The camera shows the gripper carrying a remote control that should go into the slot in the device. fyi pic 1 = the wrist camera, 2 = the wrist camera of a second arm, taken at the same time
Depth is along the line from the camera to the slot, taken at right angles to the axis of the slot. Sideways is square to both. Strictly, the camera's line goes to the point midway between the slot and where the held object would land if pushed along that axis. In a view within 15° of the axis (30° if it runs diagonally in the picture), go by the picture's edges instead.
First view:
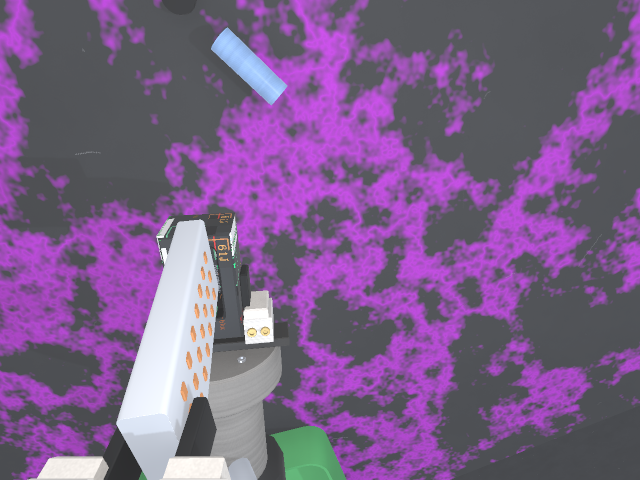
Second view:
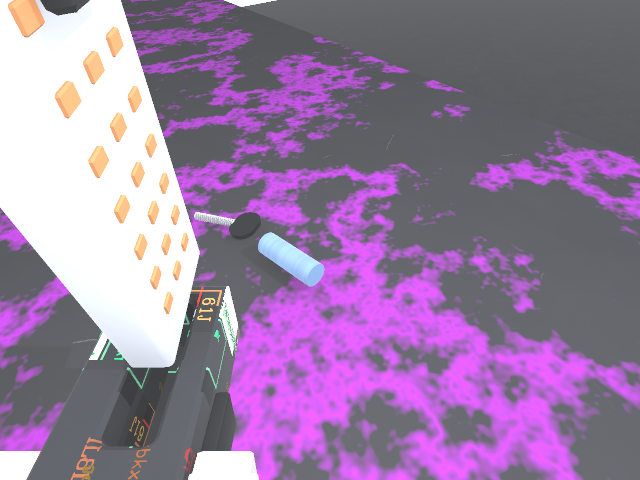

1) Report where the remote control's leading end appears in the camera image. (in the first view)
(199, 257)
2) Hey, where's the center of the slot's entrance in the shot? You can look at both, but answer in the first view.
(206, 285)
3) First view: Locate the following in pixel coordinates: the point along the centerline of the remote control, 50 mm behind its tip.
(186, 328)
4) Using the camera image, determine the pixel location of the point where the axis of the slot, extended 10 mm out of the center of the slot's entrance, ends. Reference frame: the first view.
(203, 296)
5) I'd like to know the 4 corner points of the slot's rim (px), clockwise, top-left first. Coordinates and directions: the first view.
(186, 249), (214, 248), (224, 318), (199, 320)
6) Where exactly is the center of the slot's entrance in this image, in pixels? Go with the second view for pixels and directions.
(153, 362)
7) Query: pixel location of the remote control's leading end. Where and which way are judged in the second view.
(168, 301)
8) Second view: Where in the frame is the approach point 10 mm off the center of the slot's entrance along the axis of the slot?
(143, 343)
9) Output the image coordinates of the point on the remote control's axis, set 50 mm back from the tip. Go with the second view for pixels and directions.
(111, 184)
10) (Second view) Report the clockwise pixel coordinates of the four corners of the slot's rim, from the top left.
(155, 301), (196, 301), (151, 444), (95, 444)
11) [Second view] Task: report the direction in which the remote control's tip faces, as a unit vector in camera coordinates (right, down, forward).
[-0.04, 0.66, 0.75]
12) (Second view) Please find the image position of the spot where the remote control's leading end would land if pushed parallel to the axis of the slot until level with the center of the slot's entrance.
(171, 308)
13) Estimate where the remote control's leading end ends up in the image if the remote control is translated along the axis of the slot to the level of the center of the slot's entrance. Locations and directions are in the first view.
(200, 254)
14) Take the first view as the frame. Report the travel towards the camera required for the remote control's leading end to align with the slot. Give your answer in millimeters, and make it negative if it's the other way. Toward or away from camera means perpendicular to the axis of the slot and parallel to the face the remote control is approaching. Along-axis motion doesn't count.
-18.1
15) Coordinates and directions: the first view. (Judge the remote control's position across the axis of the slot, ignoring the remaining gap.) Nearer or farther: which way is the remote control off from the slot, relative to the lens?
Nearer
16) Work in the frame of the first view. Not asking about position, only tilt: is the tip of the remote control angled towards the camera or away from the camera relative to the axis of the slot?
towards
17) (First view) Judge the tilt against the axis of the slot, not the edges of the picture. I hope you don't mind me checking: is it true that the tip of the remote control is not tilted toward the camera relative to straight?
No
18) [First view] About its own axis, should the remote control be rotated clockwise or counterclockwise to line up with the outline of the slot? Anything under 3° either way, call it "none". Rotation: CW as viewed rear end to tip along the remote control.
none
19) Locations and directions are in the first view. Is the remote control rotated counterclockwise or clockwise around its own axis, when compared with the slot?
counterclockwise
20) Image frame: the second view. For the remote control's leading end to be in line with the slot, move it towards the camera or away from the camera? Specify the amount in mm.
towards, 16.4 mm
